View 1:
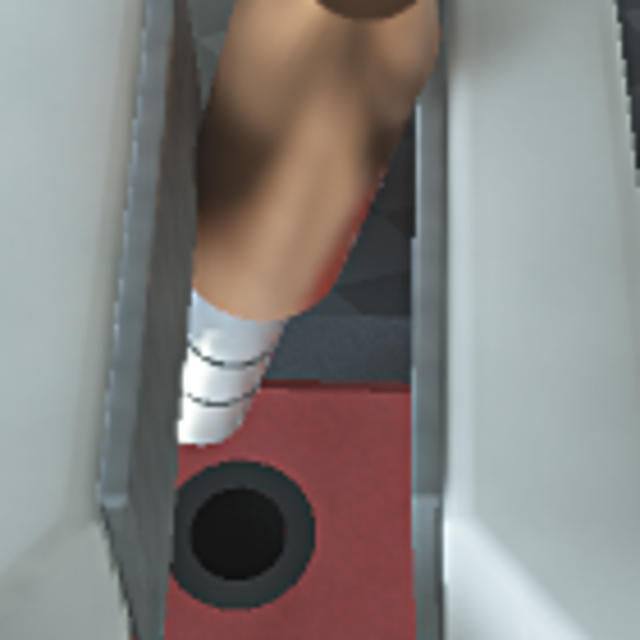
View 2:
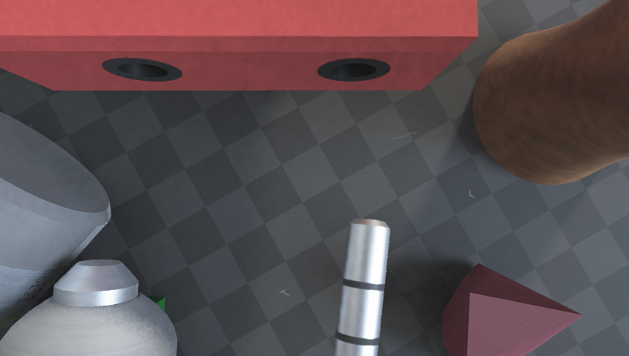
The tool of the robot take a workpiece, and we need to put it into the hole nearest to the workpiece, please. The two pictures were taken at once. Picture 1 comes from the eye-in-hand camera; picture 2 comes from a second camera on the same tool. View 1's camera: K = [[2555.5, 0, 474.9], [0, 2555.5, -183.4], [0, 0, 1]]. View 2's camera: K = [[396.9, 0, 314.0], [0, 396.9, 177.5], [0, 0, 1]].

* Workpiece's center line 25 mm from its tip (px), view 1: [248, 268]
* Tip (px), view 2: [369, 220]
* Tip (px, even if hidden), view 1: [200, 401]
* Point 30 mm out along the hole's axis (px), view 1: [232, 356]
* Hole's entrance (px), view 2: [353, 70]
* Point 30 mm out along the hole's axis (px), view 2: [355, 264]
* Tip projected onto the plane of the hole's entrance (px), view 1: [207, 534]
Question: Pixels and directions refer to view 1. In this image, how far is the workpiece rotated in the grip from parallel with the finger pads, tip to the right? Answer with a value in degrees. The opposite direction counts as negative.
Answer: -12
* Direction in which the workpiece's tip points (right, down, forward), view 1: [-0.20, 0.50, 0.84]
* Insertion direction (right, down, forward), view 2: [-0.01, -1.00, 0.05]
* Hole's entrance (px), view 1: [238, 534]
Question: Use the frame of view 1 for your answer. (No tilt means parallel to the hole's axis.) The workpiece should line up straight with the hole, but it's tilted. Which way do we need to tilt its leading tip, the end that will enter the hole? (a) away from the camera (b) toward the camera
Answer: b
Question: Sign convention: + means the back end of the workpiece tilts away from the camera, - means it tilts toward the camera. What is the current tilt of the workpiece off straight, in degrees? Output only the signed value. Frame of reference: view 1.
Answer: -7
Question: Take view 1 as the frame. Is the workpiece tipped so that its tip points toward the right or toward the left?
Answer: Its tip points toward the left.
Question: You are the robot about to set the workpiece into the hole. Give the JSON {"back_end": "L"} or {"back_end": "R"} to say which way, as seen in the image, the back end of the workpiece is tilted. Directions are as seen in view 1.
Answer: {"back_end": "R"}
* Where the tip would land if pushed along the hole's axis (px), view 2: [367, 70]
